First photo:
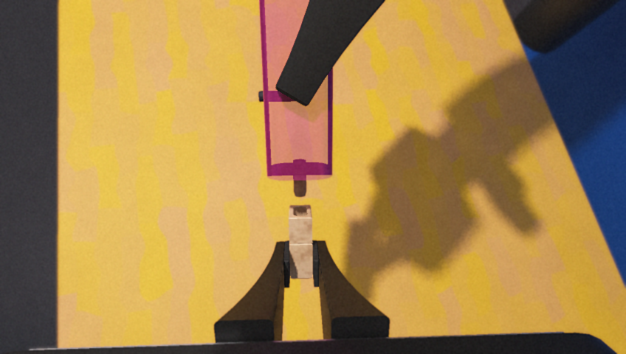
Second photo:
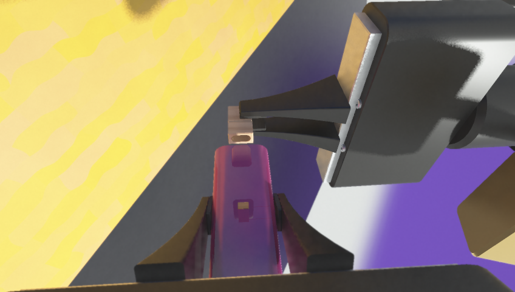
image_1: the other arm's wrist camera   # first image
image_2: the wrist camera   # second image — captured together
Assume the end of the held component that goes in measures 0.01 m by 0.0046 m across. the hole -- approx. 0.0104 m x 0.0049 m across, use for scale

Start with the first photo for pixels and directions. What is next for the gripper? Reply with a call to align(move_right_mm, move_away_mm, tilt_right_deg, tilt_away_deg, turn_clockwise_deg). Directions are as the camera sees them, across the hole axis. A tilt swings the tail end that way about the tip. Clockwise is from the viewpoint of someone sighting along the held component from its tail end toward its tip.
align(-0.1, 0.0, 0, 0, 0)
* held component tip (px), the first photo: [300, 193]
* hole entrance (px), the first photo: [300, 210]
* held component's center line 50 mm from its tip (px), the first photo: [297, 43]
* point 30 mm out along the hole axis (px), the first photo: [298, 127]
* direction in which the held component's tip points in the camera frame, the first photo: [0.01, 0.96, 0.27]
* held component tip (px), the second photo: [241, 147]
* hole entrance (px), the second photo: [240, 138]
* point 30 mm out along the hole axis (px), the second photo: [242, 183]
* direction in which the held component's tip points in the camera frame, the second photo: [-0.06, -0.74, 0.68]
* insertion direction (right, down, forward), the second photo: [-0.06, -0.74, 0.68]
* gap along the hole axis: 6.5 mm
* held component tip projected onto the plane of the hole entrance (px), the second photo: [240, 138]
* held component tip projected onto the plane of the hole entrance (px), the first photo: [300, 210]
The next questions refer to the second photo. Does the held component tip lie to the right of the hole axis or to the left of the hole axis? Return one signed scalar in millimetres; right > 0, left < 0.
0.0
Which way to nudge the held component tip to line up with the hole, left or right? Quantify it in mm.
0.0 mm
